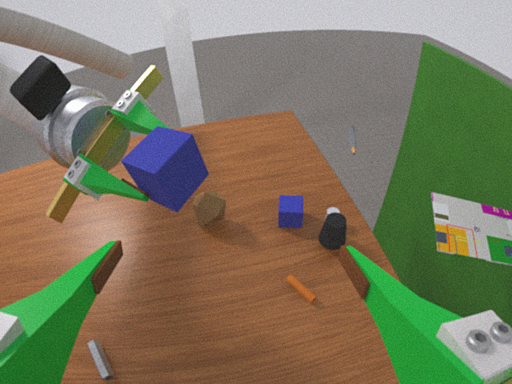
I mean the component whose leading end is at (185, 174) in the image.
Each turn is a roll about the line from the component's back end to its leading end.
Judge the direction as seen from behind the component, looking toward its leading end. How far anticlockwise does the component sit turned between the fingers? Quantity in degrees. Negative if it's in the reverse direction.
15
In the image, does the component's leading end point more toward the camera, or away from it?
toward
